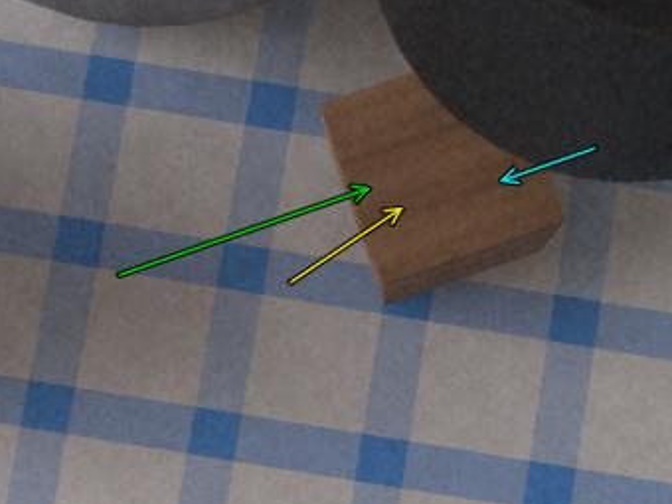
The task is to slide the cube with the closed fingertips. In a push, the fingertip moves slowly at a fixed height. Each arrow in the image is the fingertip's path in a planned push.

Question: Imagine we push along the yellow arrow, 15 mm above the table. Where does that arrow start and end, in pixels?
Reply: From (290, 282) to (400, 208)

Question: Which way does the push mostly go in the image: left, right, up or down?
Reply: right

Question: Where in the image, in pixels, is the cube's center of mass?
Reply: (438, 182)

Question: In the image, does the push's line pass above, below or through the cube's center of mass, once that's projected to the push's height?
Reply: Through it

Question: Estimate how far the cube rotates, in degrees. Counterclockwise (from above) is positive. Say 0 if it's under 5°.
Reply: 0
